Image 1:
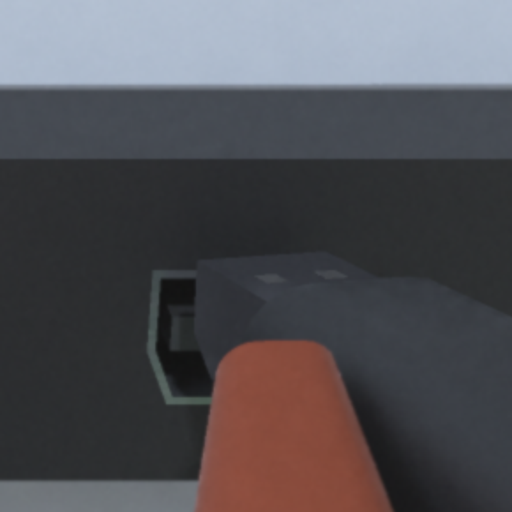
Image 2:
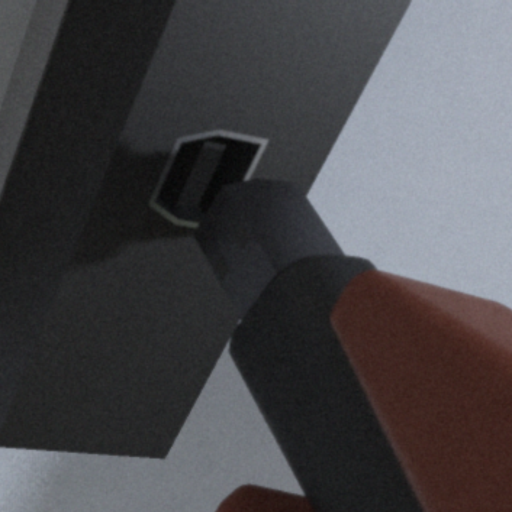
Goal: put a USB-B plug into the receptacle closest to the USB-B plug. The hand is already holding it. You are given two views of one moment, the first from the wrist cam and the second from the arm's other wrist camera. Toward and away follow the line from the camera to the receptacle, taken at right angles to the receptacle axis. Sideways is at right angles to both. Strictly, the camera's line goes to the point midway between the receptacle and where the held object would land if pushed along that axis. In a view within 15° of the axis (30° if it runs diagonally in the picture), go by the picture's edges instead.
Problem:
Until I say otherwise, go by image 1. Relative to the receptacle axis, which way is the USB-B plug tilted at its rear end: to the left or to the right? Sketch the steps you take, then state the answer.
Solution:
Leading end at [256, 315]
20 mm back along its center line: [420, 416]
If it were straight, that would be at [341, 450]
The difference has a component of 86.6 px to the right
At about 21.07 px/mm, that's 86.6 / 21.07 = 4.1 mm
Its rear end leans asin(4.1 / 20) = 12° that way, so its leading end points to the left
=> right
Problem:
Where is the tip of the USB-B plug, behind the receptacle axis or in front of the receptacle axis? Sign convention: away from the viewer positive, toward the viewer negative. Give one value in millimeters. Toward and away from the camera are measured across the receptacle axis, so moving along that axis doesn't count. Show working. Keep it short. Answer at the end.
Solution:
Image 1: leading end at [256, 315], receptacle at [225, 338]
Image 2: leading end at [239, 212], receptacle at [204, 179]
Let g be the gap along the axis, d the offset away from image 1's camera, and s the offset to the right in image 1
s ≈ 2.3 mm
In image 1 it looks -0.3 mm out along the axis: 0.39 g + 0.92 d - 0.02 s = -0.3
In image 2 it looks 4.3 mm out along the axis: 0.62 g - 0.35 d + 0.7 s = 4.3
Solving: g = 3.4 mm, d = -1.7 mm
=> -1.7
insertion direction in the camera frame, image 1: [0.00, -0.40, 0.92]
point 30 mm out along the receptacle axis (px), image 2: [376, 382]
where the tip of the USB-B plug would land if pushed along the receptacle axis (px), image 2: [224, 194]
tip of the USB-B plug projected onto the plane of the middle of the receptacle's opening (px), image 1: [245, 296]
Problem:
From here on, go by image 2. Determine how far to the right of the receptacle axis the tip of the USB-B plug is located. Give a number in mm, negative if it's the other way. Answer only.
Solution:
0.5
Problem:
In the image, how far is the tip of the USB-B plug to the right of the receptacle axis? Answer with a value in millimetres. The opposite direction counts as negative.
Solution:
0.5
